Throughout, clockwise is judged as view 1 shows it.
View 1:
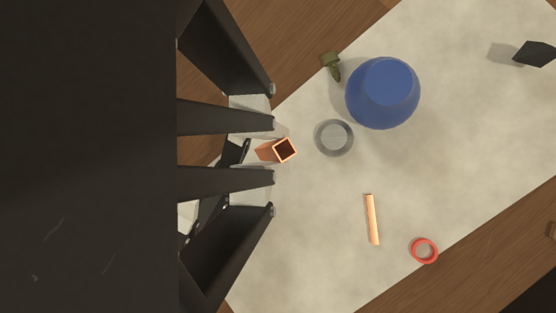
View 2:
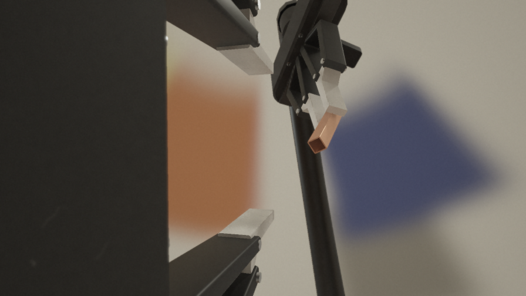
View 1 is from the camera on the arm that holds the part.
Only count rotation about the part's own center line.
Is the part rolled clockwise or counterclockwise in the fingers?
Counterclockwise
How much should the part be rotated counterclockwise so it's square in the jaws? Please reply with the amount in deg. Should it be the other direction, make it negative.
-31
